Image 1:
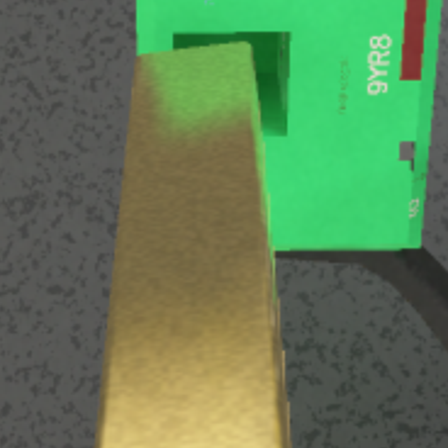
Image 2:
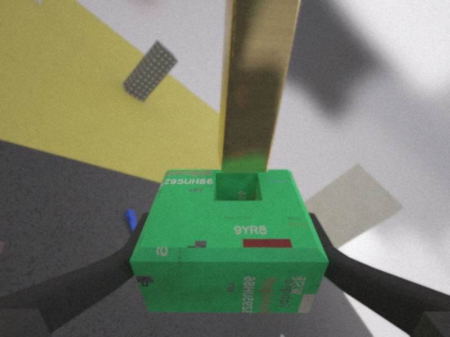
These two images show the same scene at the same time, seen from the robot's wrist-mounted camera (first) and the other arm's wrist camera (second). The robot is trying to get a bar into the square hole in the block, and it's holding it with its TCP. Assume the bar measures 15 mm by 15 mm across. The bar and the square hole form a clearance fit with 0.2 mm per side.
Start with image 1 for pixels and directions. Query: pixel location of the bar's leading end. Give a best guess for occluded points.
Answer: (199, 102)

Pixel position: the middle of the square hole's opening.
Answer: (230, 85)

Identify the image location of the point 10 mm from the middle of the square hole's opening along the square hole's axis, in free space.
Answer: (234, 120)

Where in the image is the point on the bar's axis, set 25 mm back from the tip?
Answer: (200, 186)

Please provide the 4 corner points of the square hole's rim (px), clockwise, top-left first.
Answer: (172, 32), (290, 31), (287, 136), (173, 137)

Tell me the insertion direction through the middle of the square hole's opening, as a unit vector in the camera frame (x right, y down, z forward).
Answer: [-0.02, -0.51, 0.86]

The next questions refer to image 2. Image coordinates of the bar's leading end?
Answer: (241, 160)

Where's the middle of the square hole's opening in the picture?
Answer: (237, 185)

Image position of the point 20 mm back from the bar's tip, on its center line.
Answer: (248, 101)

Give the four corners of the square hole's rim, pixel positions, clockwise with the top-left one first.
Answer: (215, 173), (257, 172), (262, 200), (213, 200)

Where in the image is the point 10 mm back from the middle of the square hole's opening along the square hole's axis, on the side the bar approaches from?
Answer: (237, 160)

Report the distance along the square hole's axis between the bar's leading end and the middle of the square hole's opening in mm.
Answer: 7.5 mm

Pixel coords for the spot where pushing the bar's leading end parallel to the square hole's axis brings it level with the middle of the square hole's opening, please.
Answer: (240, 178)

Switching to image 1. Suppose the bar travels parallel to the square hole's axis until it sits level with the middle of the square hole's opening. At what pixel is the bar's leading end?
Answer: (198, 76)

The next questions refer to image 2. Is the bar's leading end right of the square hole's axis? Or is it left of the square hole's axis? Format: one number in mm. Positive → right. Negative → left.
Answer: 1.1

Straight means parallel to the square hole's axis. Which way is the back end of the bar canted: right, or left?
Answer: It's canted right.

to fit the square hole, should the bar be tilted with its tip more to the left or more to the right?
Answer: right

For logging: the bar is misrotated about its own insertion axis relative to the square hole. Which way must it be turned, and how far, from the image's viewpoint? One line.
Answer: clockwise 7 degrees

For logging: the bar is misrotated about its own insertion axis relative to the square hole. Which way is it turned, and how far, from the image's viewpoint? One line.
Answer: counterclockwise 7 degrees

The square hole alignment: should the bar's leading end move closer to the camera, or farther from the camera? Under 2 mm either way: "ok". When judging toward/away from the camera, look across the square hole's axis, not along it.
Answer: closer

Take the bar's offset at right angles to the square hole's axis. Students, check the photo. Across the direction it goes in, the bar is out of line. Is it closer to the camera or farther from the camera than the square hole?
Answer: Farther

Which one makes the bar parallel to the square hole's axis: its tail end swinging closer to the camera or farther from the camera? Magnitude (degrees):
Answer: 1° closer

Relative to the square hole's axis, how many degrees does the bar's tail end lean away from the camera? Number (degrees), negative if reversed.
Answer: 1
